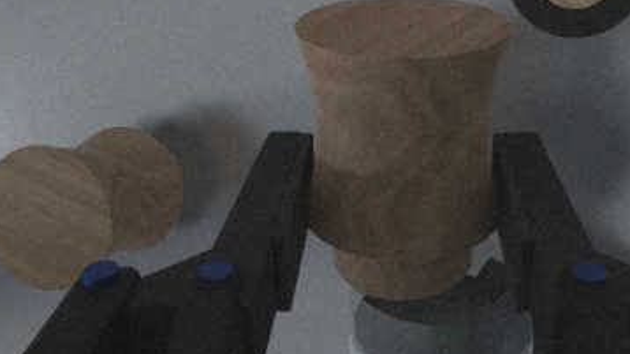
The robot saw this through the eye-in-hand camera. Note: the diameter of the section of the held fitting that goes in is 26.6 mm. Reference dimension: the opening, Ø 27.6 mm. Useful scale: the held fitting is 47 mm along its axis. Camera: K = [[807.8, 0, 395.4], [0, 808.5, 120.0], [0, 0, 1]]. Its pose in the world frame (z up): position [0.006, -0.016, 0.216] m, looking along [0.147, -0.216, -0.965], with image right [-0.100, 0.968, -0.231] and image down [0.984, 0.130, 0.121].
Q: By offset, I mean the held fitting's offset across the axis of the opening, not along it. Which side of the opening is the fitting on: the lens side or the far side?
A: the lens side
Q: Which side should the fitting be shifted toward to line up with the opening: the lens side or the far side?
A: the far side
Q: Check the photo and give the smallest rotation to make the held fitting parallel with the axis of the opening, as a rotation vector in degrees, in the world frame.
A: [0, 0, 0]
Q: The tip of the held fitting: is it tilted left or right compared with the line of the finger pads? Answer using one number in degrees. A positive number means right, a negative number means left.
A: 0
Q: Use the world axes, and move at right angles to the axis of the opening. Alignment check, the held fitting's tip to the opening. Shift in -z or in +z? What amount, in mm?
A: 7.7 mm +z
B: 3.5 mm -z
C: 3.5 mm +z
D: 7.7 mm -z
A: B
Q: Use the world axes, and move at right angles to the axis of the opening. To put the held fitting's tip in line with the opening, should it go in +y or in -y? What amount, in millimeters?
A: +y, 7.1 mm
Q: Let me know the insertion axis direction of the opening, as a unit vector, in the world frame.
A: [0.96, 0.04, -0.27]
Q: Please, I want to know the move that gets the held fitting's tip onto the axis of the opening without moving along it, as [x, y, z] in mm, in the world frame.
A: [-1.2, 7.1, -3.5]
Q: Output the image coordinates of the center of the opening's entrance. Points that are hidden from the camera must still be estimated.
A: [442, 267]
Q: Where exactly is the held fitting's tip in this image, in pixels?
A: [402, 261]
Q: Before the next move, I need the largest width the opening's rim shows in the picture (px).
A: 141 px
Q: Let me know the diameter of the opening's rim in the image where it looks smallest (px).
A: 79 px
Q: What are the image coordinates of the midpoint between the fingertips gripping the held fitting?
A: [402, 163]
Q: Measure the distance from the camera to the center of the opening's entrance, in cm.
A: 16.1 cm
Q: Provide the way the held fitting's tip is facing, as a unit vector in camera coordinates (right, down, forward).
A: [0.00, 0.92, 0.39]
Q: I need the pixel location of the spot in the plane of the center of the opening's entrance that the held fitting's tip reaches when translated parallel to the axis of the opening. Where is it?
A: [402, 272]
